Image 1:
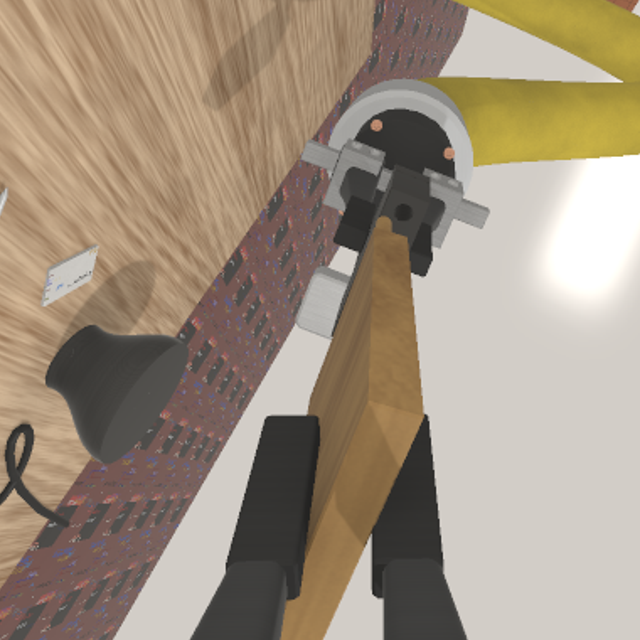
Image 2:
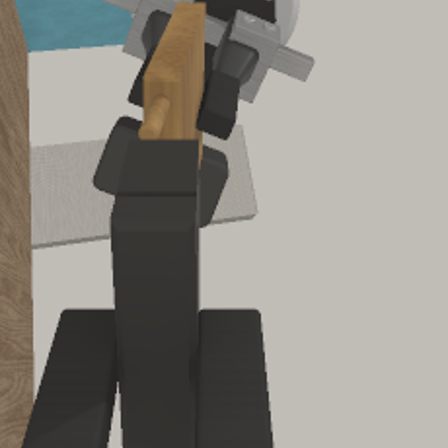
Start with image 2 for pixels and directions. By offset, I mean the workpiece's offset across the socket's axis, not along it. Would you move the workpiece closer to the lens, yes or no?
Yes
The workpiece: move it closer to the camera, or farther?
Closer
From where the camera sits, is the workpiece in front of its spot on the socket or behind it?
behind
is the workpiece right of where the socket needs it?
no
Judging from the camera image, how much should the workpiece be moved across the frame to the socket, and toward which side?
4.5 mm toward the right
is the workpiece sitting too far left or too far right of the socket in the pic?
too far left
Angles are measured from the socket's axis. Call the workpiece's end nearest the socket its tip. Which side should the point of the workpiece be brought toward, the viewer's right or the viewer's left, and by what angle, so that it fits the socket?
The viewer's right, 5°
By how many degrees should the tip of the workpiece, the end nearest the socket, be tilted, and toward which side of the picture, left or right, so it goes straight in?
5° to the right
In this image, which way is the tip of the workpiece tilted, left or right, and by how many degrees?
Left, 5 degrees
